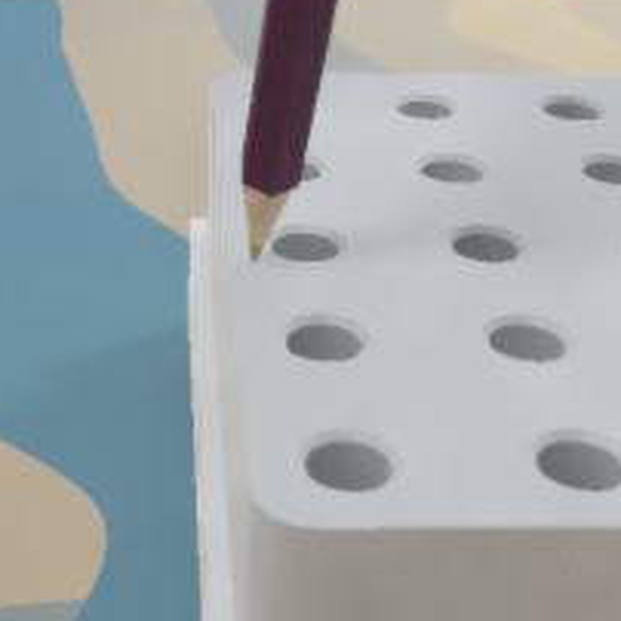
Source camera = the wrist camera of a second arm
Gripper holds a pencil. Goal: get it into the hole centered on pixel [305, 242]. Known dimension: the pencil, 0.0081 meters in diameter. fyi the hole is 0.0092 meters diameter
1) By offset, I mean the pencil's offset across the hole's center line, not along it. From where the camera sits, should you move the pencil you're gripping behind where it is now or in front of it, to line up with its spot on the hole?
Behind
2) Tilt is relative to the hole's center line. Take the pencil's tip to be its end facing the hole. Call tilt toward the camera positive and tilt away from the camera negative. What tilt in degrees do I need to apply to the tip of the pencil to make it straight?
+18°
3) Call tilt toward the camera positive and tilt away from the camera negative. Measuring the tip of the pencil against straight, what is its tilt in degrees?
-18°
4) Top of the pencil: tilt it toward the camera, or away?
Away
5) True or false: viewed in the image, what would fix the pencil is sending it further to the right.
True
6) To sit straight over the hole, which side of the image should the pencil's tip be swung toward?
Right
